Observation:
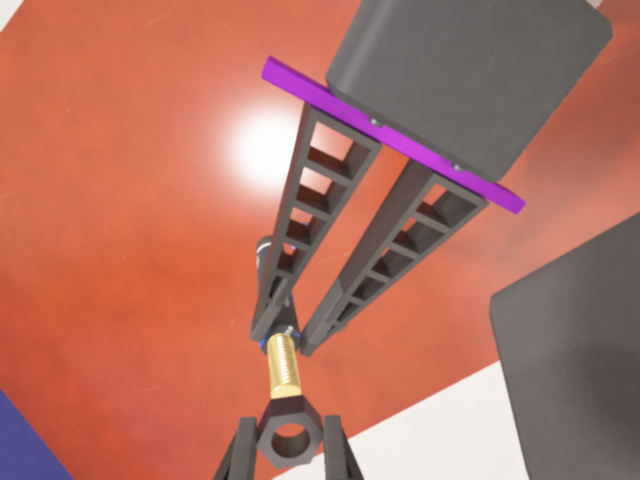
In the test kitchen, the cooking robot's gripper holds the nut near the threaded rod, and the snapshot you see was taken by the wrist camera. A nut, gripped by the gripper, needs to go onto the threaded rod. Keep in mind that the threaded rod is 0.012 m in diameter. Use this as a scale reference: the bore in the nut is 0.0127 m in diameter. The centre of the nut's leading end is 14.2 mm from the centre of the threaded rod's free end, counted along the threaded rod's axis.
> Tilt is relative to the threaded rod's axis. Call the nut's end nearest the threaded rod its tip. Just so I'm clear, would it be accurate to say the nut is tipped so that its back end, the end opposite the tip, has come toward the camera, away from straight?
Yes
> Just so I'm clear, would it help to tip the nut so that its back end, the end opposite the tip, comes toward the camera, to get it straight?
No
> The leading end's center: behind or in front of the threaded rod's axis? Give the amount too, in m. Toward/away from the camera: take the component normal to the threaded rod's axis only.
in front, 0.0034 m
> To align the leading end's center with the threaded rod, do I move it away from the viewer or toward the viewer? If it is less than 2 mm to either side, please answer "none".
away
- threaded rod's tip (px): (286, 396)
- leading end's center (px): (289, 420)
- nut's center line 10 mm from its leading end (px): (290, 440)
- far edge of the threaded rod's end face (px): (287, 407)
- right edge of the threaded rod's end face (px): (301, 394)
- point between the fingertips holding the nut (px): (290, 429)
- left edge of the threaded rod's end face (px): (271, 398)
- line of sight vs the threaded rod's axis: 46.1°
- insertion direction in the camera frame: [-0.16, -0.40, 0.90]
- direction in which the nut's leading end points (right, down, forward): [-0.12, -0.19, 0.97]
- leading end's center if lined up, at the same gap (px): (290, 427)
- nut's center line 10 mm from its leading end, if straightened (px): (292, 446)
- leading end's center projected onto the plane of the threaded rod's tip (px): (286, 389)
